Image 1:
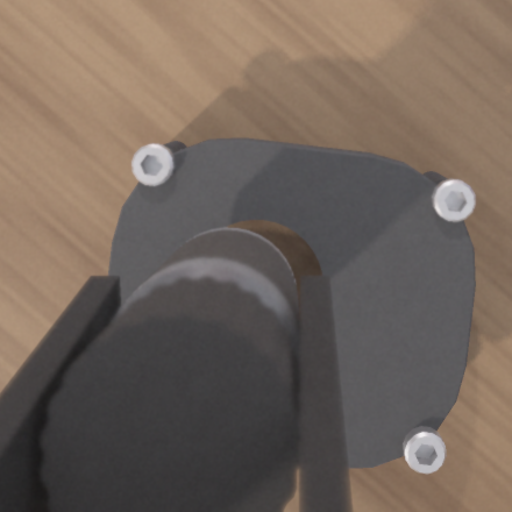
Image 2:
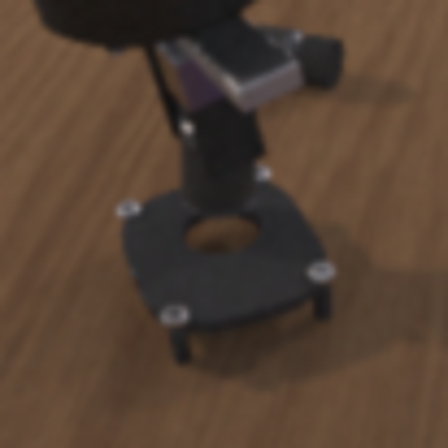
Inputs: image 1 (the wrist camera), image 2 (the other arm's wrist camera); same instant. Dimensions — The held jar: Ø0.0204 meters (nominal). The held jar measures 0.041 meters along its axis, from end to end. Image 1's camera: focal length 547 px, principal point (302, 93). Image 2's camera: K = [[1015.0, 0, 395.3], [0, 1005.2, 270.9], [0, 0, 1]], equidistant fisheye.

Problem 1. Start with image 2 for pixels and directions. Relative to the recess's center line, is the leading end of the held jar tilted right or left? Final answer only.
Left

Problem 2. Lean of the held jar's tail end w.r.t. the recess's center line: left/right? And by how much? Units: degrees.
Right, 5°

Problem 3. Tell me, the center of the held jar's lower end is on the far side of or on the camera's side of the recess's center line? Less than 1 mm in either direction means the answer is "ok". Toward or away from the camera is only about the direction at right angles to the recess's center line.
Far side

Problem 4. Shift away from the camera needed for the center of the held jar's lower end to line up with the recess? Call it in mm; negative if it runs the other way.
-3.7
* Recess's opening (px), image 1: (256, 287)
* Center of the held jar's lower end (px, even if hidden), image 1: (228, 295)
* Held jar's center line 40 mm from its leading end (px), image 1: (175, 439)
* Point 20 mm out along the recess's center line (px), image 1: (242, 344)
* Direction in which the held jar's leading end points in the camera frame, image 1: [-0.03, 0.09, 1.00]
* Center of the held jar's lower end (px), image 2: (217, 202)
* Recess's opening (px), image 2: (221, 228)
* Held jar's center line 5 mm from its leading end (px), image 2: (217, 188)
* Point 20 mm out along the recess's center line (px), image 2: (214, 170)
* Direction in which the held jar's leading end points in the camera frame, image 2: [-0.11, 0.76, 0.64]
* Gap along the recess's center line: 6.4 mm
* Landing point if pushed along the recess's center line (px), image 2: (219, 220)
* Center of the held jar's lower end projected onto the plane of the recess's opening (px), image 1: (234, 280)
